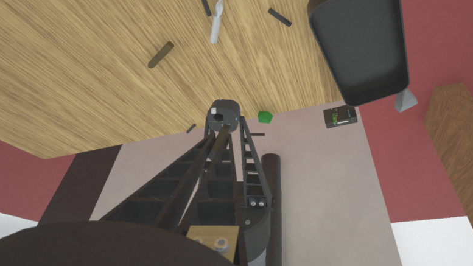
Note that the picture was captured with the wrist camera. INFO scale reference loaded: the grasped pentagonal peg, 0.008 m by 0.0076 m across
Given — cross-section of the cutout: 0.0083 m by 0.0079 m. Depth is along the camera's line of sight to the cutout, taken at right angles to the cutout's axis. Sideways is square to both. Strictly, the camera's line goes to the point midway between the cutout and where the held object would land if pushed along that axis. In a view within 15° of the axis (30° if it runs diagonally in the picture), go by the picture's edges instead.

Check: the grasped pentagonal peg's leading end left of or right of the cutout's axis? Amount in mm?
9 mm right
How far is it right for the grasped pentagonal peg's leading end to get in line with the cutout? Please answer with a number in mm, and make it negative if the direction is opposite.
-9
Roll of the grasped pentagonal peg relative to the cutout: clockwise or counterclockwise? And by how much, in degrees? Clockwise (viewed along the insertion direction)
Can't tell exactly from this view: somewhere between 13 degrees clockwise and 16 degrees counterclockwise. A closer look or another angle would help.
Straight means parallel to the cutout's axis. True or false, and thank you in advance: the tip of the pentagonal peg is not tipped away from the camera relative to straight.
False
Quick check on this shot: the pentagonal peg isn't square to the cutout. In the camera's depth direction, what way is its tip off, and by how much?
Away from the camera, 9°
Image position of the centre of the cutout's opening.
(218, 117)
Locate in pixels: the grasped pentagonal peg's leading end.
(226, 128)
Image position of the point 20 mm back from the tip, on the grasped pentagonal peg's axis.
(220, 140)
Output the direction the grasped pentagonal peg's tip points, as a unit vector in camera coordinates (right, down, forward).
[-0.02, -0.42, 0.91]
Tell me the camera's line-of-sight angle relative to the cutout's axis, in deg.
35
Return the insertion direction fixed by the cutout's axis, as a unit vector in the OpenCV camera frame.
[0.04, -0.56, 0.83]
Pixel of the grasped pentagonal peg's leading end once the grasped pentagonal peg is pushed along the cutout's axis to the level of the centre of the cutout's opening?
(229, 121)
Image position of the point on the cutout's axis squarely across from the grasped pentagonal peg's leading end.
(215, 124)
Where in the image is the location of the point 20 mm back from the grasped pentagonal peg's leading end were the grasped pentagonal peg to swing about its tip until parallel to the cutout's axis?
(219, 144)
